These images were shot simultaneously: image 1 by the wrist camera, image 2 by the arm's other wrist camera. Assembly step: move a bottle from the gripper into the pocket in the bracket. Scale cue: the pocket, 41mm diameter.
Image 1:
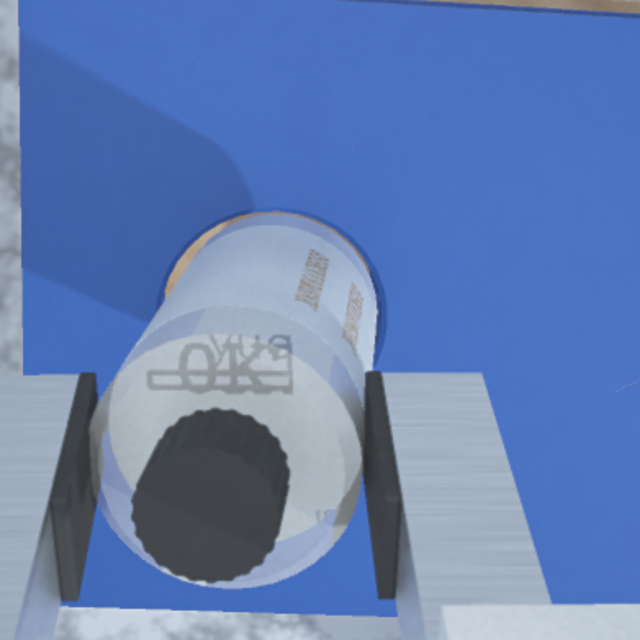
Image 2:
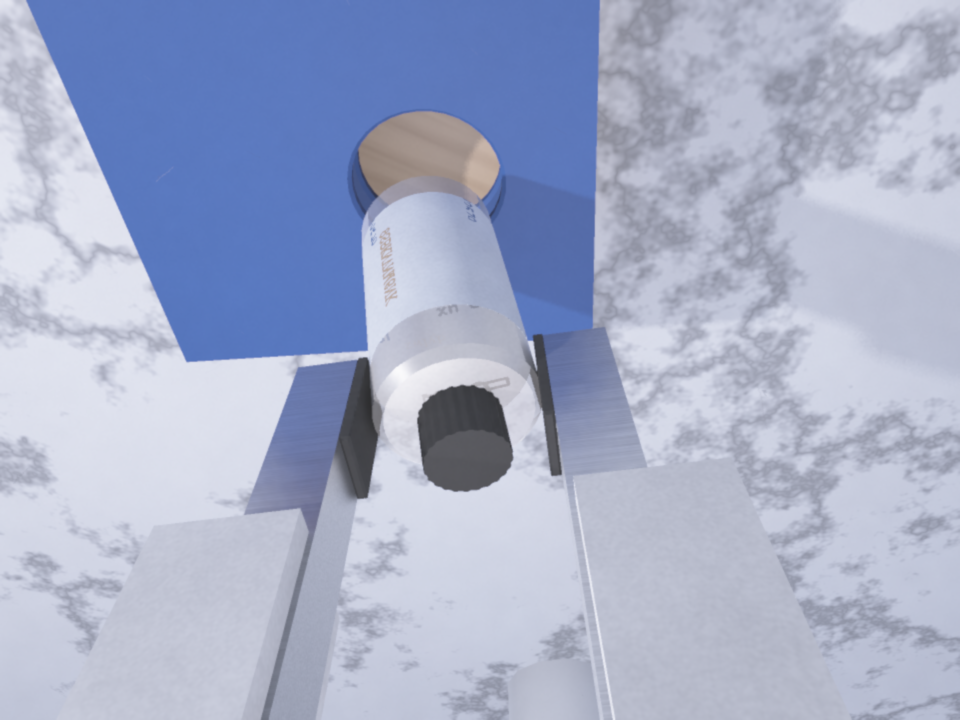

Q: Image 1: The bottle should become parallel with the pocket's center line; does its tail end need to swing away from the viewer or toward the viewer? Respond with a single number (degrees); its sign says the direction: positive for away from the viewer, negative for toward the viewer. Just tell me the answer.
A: 2
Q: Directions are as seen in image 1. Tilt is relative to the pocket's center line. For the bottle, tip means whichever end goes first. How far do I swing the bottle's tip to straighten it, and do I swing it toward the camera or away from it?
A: 2°, toward the camera
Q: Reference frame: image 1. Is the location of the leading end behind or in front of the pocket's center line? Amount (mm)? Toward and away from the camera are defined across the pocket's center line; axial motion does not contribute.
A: In front, 6.4 mm
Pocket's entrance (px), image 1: (271, 321)
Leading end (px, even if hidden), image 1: (278, 308)
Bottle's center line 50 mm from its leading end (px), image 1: (241, 412)
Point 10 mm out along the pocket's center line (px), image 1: (273, 338)
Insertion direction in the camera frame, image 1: [-0.04, -0.37, 0.93]
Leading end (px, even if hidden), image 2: (426, 231)
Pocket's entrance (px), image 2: (426, 185)
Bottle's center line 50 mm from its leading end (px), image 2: (448, 351)
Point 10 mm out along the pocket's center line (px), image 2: (425, 204)
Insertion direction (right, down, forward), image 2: [0.00, -0.66, 0.75]
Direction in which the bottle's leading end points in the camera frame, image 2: [-0.15, -0.65, 0.75]
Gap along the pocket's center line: 12.6 mm
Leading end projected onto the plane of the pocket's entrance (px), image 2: (428, 206)
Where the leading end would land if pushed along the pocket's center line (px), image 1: (275, 287)
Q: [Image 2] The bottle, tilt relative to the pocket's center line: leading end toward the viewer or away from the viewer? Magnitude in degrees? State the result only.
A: Away, 1 deg
